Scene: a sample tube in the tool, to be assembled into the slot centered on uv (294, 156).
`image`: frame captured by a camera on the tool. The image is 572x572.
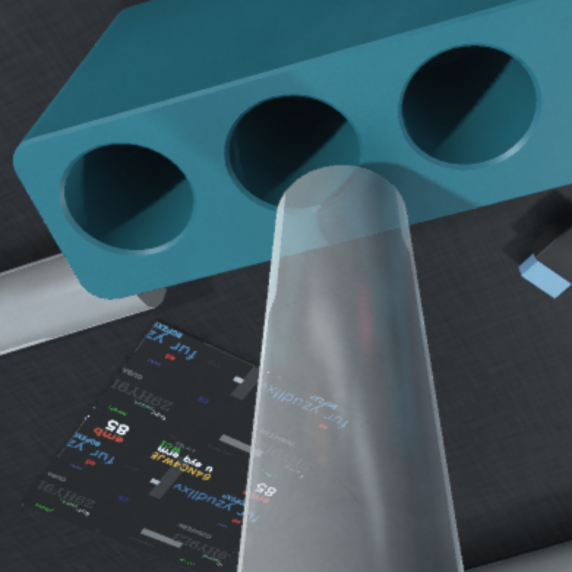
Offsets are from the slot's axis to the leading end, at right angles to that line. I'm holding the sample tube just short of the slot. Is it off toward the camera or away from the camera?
It's off away from the camera.
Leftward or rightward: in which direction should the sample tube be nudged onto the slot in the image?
Leftward
